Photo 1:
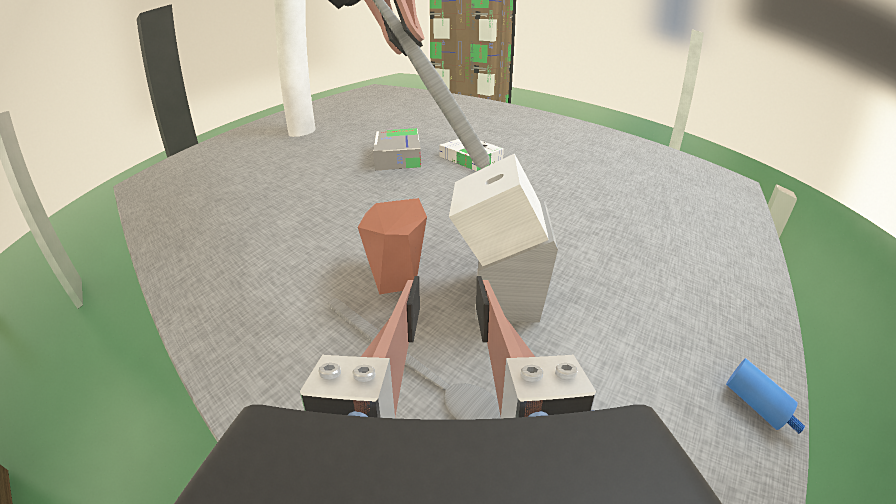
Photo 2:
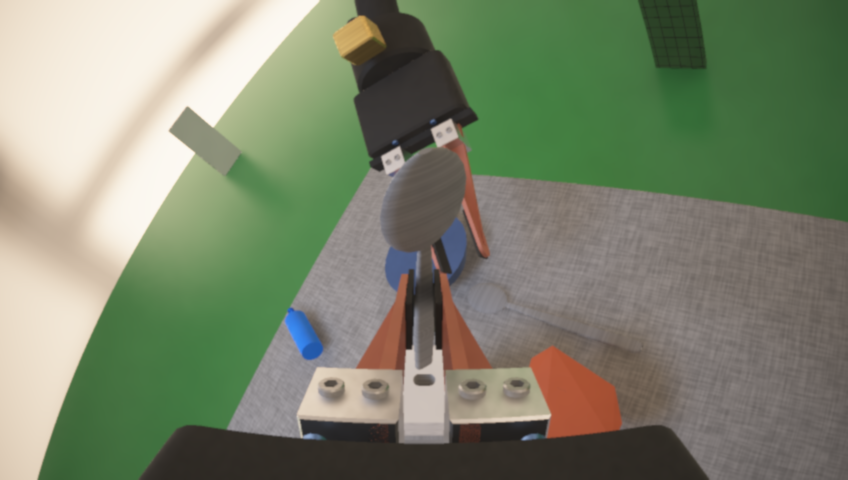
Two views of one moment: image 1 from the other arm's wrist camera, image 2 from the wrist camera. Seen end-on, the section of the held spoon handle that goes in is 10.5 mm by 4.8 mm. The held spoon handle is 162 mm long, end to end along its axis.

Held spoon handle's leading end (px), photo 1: (485, 165)
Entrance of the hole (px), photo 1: (494, 179)
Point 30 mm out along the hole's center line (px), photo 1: (470, 139)
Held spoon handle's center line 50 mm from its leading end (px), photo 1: (442, 95)
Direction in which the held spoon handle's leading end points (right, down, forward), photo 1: [0.52, 0.72, 0.46]
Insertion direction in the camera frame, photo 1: [0.52, 0.71, 0.48]
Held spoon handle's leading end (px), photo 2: (423, 365)
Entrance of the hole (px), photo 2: (424, 379)
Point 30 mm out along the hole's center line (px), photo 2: (424, 362)
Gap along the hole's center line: 12 mm
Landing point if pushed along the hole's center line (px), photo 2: (423, 372)
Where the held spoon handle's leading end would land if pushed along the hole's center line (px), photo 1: (494, 182)
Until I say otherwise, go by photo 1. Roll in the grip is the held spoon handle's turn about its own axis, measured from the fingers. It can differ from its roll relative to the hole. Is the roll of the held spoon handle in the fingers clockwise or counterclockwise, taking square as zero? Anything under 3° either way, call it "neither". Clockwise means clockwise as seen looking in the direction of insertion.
Counterclockwise
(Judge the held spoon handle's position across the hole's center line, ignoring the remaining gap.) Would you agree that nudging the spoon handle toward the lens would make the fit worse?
Yes
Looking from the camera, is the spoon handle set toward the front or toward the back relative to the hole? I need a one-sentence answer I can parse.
It is set toward the front.
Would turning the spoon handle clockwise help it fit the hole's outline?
Yes.
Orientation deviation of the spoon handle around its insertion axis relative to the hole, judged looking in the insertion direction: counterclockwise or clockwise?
counterclockwise
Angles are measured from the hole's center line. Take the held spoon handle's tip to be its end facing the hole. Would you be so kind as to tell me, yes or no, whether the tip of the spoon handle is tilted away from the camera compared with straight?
No
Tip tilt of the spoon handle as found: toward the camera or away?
As found, the tip is tilted 2° toward the camera.
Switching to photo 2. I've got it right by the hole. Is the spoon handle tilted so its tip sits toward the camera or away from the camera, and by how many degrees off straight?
Tip away from the camera, 2°
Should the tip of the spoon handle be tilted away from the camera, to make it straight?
No
